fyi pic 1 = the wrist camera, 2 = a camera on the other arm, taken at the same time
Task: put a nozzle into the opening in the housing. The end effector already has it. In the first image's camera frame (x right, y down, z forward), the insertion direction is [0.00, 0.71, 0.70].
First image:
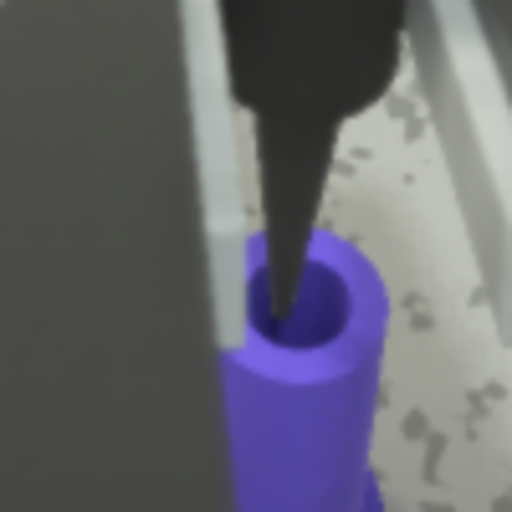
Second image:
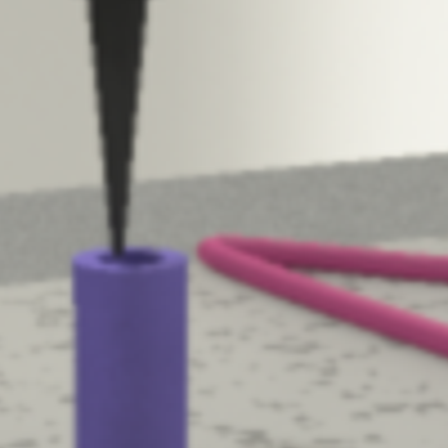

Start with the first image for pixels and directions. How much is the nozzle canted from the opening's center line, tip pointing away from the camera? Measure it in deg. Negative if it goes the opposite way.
0.0
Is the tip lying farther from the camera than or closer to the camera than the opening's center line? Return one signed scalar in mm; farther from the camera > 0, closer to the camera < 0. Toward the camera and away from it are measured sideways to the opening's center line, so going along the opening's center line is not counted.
-1.2
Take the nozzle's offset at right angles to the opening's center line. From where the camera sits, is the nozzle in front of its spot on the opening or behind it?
in front
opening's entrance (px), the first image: [297, 302]
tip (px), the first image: [281, 312]
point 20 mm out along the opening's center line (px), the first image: [310, 151]
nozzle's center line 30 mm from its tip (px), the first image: [300, 76]
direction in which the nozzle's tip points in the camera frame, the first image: [0.00, 0.71, 0.70]
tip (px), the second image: [117, 257]
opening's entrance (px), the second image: [130, 258]
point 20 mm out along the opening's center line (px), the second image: [130, 96]
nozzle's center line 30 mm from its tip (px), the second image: [117, 10]
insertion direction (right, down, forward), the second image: [0.01, 0.95, 0.31]
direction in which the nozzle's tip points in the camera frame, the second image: [0.01, 0.95, 0.31]
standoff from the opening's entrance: 0.2 mm
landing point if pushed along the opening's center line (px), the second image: [117, 258]
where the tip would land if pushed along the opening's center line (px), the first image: [281, 313]
